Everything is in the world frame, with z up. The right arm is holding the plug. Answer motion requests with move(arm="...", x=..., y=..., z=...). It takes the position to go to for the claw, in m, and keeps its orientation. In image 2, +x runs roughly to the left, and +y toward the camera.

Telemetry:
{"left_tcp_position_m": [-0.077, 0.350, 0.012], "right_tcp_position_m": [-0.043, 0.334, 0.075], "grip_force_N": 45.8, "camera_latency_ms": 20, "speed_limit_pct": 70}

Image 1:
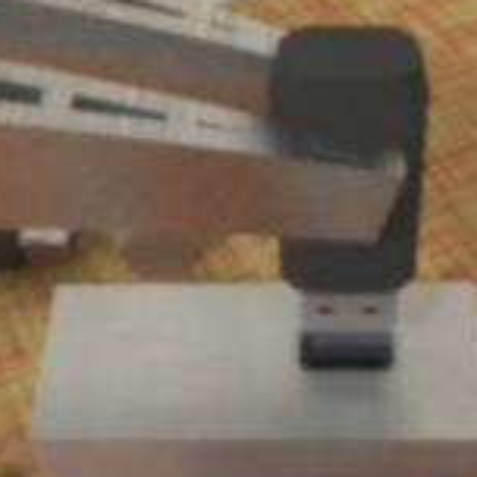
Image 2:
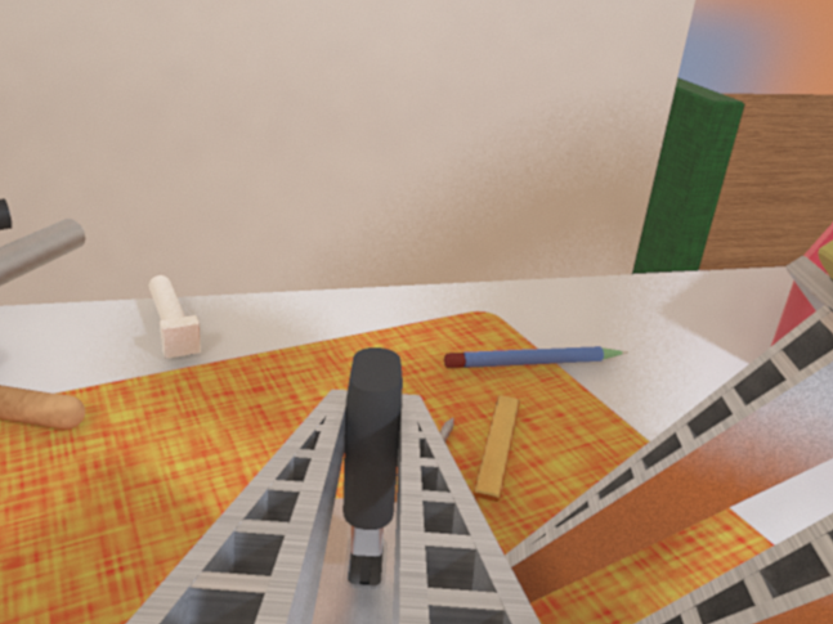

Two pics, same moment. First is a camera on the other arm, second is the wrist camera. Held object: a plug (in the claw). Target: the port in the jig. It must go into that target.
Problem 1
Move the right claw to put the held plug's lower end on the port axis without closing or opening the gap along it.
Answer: move(arm="right", x=-0.043, y=0.334, z=0.075)

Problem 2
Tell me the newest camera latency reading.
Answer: 20 ms
